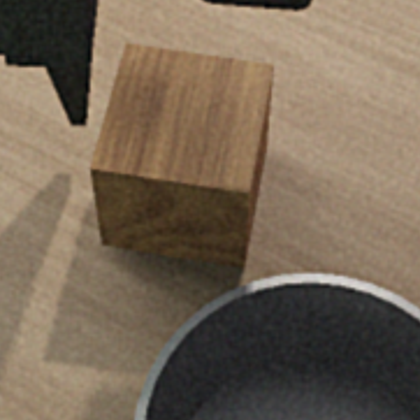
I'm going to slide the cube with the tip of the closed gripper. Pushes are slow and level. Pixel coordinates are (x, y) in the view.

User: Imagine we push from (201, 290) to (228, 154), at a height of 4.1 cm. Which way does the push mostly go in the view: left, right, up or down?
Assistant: up

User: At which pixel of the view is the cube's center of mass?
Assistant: (185, 156)

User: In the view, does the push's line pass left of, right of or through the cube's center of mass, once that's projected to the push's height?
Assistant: Right of it

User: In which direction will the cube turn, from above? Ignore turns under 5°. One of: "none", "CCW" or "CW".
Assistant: CCW
